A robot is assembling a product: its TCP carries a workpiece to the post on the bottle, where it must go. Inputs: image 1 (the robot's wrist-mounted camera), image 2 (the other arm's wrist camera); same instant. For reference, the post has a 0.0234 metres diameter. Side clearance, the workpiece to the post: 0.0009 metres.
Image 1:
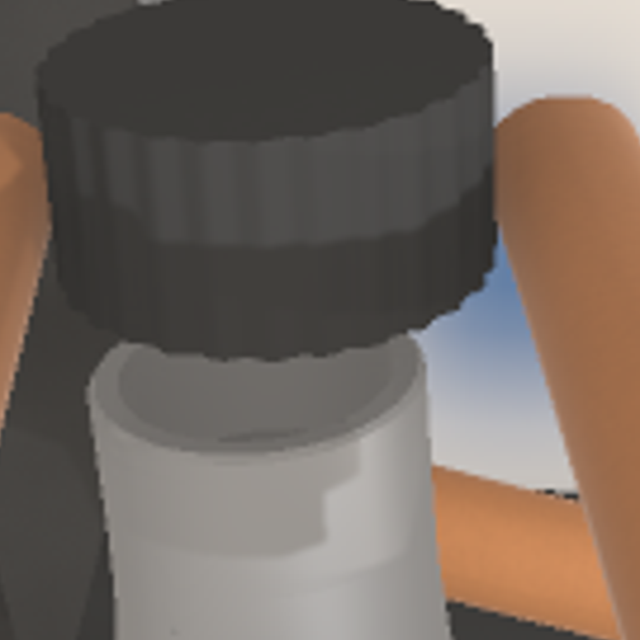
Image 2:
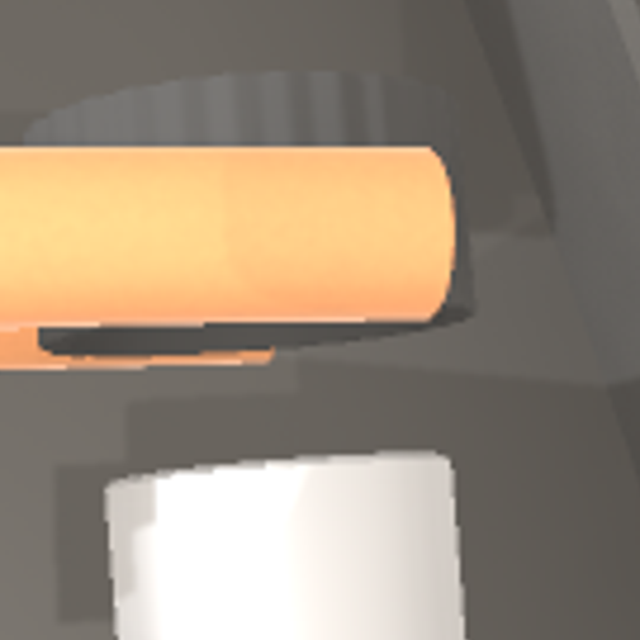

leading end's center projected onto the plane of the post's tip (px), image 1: [288, 374]
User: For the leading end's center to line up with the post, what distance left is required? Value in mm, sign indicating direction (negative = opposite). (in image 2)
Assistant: -1
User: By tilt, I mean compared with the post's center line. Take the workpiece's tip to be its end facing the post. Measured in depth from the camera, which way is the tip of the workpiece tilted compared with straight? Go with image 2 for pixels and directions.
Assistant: Away from the camera
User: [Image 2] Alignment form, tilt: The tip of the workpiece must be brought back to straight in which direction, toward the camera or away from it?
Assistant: The tip must be brought back 2° toward the camera.
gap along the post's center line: 9 mm
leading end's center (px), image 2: [257, 331]
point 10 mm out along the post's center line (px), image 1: [242, 239]
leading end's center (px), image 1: [276, 255]
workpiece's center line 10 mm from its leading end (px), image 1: [267, 116]
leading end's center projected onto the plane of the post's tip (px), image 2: [269, 468]
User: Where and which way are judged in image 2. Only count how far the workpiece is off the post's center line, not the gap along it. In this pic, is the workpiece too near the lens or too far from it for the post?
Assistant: Too near
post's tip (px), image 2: [277, 469]
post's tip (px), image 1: [255, 369]
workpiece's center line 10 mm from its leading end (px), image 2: [245, 184]
